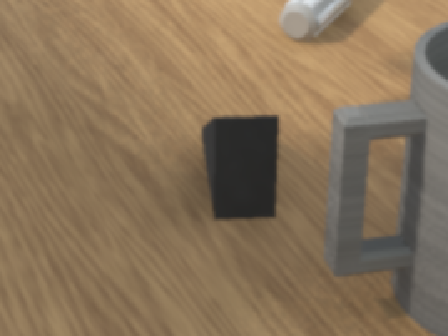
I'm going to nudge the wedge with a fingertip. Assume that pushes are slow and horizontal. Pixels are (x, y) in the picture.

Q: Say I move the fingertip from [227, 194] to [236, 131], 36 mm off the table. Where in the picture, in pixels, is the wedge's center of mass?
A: [239, 153]

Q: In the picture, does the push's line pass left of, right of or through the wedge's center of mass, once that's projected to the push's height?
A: Through it

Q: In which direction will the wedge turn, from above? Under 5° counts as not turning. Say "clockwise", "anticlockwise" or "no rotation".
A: no rotation
